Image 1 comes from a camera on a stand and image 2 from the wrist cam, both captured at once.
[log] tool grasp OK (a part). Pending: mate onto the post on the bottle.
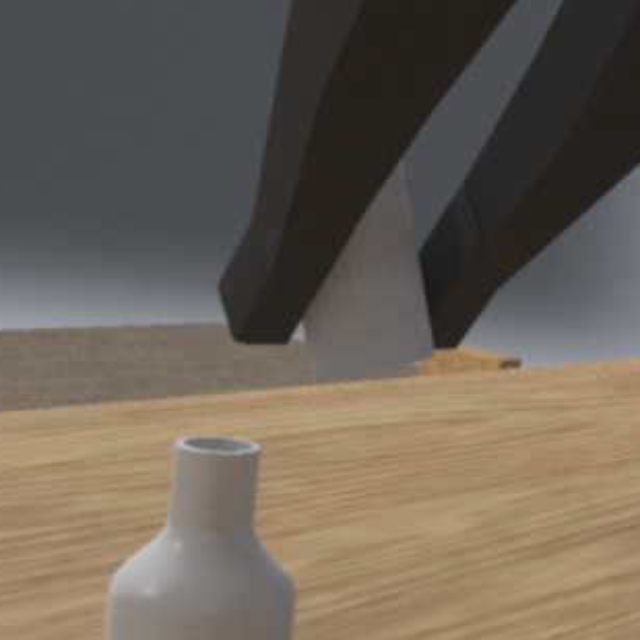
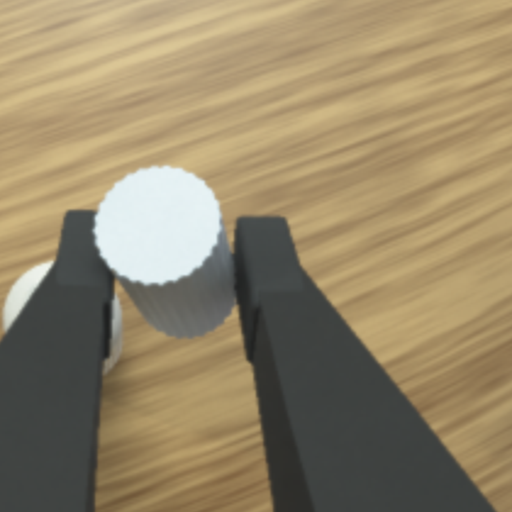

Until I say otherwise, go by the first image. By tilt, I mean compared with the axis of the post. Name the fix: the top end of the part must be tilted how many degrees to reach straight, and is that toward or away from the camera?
3.3 degrees toward the camera
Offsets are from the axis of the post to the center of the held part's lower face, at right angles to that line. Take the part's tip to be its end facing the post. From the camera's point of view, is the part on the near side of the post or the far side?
The far side.
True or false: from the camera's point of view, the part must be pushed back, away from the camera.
False
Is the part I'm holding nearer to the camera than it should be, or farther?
It's farther than it should be.
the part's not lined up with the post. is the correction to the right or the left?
to the left
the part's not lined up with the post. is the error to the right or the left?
to the right
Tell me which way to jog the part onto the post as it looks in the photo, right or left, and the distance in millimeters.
Left, 22 millimeters
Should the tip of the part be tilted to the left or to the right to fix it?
The tip should be tilted to the left.
